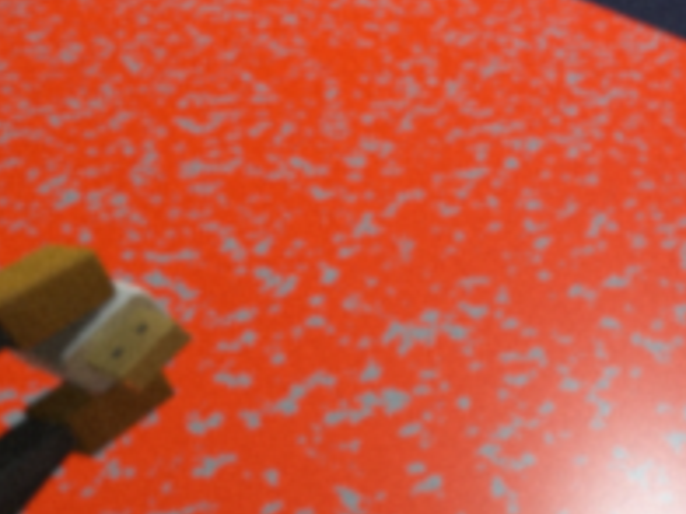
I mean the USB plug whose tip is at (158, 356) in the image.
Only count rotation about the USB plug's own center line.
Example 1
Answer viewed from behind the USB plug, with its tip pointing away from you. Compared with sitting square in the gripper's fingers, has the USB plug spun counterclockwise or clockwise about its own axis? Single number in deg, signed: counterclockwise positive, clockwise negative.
-17
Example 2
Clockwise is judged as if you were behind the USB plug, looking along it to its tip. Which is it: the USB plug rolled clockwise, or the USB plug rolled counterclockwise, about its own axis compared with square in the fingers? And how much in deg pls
Clockwise, 17 degrees
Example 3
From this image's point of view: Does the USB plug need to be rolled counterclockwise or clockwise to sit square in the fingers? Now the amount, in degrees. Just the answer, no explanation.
Clockwise, 17 degrees
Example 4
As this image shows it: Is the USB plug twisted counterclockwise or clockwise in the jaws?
Counterclockwise
